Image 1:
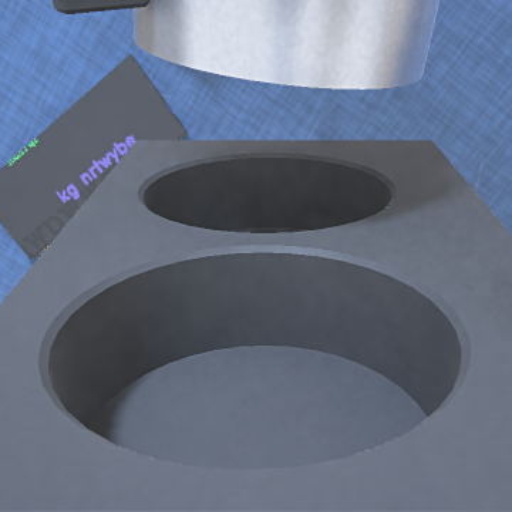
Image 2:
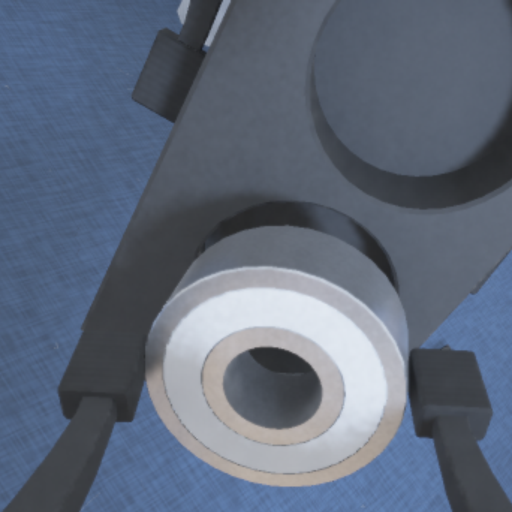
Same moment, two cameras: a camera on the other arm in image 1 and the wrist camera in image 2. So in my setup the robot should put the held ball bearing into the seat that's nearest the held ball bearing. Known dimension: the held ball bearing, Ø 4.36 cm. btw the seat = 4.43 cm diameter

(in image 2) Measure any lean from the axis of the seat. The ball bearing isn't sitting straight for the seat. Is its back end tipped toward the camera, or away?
Toward
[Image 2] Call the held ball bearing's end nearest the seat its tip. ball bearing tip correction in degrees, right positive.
-4.7
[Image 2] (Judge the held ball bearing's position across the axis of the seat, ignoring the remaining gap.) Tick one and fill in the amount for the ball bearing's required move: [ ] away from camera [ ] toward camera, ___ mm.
Away from camera, 7 mm
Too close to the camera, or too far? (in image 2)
Too close.
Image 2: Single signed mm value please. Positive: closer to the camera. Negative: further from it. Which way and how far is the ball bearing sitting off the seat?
7
